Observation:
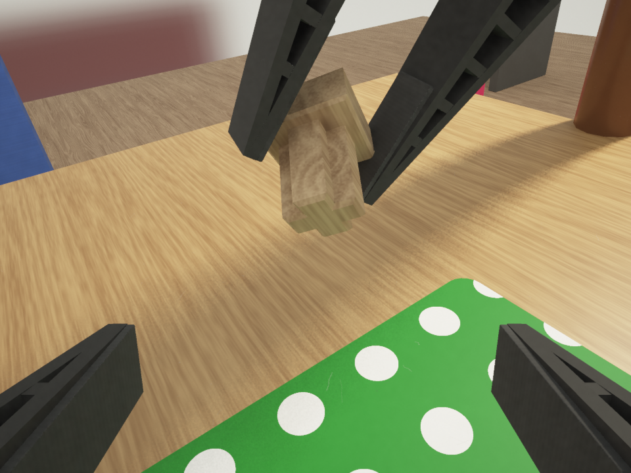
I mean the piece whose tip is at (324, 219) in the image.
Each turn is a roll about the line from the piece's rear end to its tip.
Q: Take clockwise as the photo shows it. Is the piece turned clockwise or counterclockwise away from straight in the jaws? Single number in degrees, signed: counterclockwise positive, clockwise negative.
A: -29
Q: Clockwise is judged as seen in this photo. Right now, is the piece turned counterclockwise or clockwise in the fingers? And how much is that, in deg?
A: 29° clockwise
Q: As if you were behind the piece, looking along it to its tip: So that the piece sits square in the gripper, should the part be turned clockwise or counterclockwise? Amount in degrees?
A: 29° clockwise
